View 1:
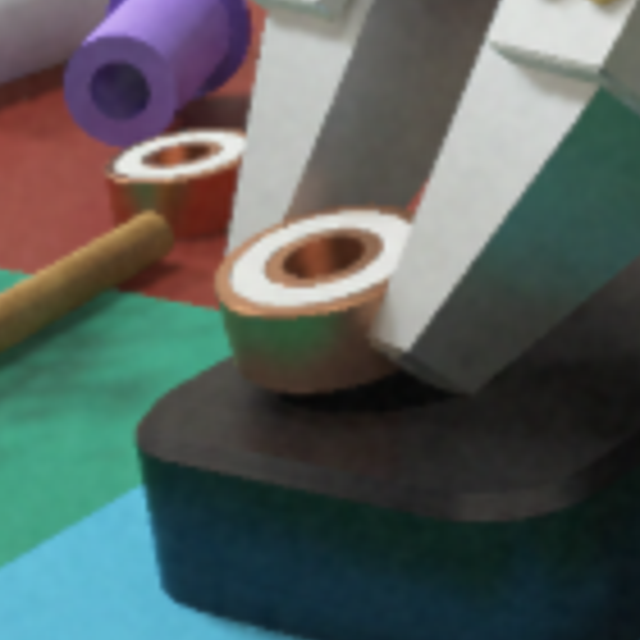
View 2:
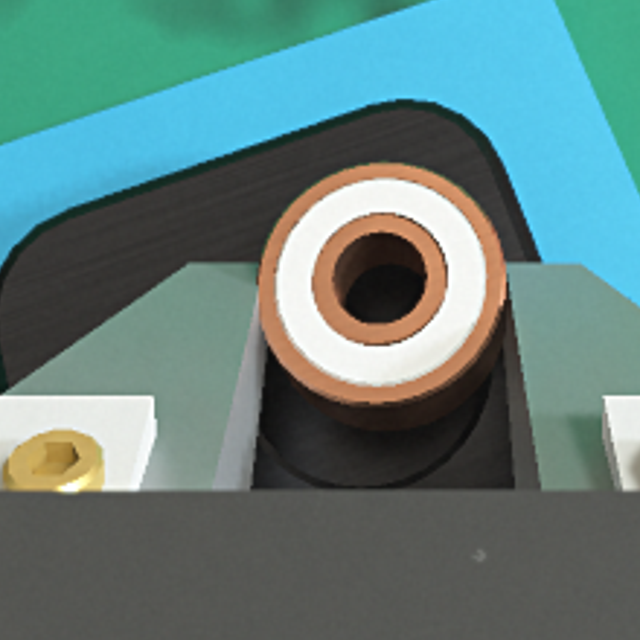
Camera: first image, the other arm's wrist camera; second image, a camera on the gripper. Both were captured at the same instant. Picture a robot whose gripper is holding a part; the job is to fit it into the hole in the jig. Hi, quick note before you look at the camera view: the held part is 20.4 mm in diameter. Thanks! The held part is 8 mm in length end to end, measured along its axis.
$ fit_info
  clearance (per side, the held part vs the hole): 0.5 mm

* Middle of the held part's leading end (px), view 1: [342, 332]
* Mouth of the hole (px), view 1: [392, 362]
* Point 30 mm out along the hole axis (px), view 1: [340, 41]
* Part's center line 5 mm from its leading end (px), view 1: [330, 283]
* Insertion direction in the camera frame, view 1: [0.16, 0.98, 0.13]
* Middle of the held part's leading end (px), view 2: [388, 307]
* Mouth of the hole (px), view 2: [362, 353]
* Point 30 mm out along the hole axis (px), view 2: [339, 277]
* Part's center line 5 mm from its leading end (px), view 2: [382, 288]
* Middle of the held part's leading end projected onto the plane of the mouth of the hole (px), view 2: [390, 315]
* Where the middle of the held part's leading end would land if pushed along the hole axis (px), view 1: [348, 366]
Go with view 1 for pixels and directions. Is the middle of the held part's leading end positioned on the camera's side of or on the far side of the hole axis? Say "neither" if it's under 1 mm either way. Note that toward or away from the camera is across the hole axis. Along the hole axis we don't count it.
neither
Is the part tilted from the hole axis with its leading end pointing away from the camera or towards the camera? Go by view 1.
Away
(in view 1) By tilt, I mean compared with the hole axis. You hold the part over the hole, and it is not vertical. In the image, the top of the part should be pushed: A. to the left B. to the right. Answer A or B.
B
